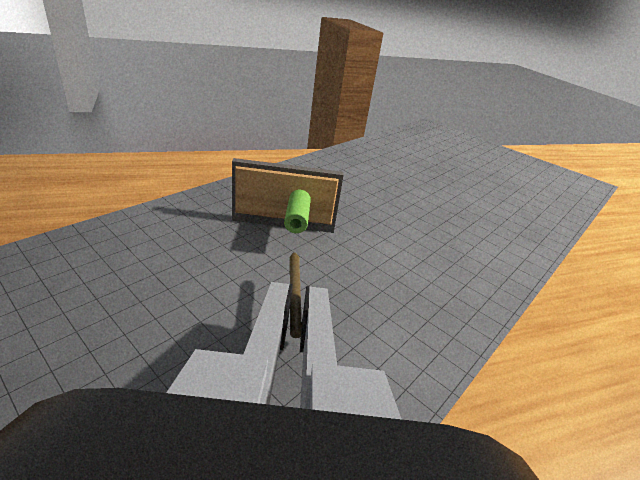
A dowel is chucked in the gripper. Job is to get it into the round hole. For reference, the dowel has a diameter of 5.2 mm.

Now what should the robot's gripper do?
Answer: Tilt the dowel's back end 6° to the left, pivoting on its tip. Move the dowel 1.9 mm to the left and 3.1 mm toward the viewer. Then push it straight in.
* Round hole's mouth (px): (295, 224)
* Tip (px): (294, 254)
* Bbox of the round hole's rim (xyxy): [290, 219, 301, 228]
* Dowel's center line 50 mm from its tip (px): (295, 323)
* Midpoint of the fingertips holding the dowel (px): (297, 303)
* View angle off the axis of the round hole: 33°
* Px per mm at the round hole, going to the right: 1.7
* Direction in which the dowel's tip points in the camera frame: [-0.05, -0.58, 0.81]
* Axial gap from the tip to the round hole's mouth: 25.5 mm
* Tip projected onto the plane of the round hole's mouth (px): (298, 228)
